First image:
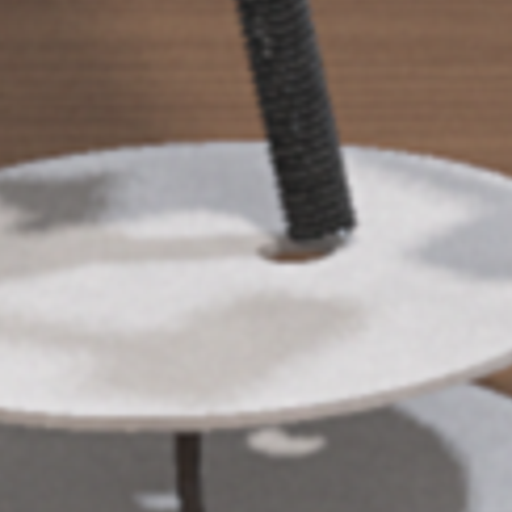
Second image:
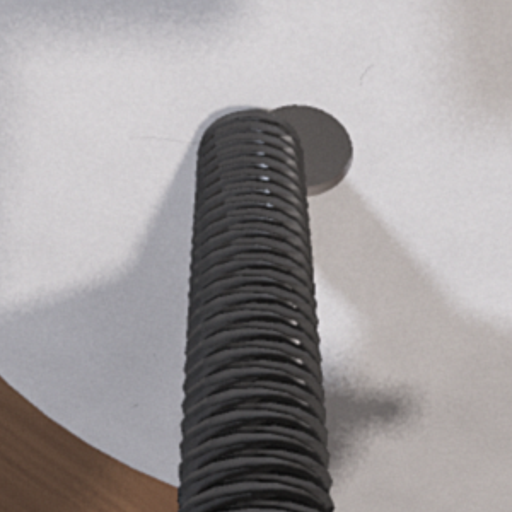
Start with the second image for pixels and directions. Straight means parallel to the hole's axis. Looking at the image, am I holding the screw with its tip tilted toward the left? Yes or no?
Yes
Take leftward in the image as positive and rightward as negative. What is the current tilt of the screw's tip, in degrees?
7°
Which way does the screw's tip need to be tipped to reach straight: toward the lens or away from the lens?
Away from the lens, by 6°.
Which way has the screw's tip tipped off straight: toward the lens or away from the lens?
Toward the lens, by 6°.
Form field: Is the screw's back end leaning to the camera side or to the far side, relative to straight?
The back end leans 6° to the far side.
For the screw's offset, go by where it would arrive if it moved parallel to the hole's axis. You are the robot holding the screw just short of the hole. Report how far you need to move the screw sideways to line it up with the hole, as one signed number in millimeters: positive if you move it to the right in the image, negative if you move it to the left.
+7 mm
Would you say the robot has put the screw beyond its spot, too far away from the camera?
No
